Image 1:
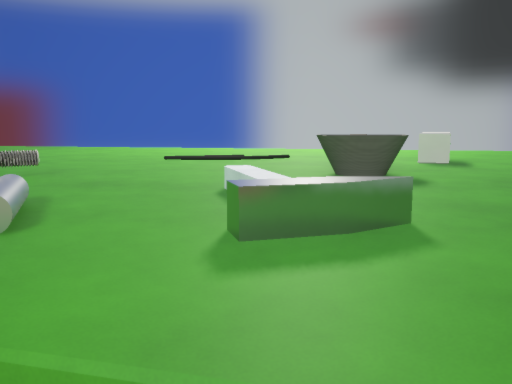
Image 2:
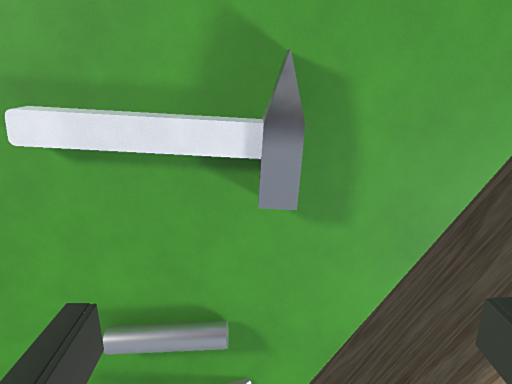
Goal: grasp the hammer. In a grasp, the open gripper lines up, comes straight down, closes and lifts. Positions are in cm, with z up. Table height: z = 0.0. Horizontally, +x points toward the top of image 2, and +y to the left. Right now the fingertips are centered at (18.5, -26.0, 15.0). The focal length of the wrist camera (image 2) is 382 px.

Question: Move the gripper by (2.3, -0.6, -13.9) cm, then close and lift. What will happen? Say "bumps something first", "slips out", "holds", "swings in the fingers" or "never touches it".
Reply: bumps something first

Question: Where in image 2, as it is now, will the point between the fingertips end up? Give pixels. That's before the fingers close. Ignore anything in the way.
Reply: (279, 142)

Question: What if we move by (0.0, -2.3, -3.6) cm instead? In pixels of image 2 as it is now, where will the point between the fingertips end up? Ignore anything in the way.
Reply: (344, 259)

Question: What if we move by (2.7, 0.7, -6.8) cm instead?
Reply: (259, 166)

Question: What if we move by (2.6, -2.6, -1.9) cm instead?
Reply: (375, 209)

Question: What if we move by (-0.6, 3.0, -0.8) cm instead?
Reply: (186, 323)
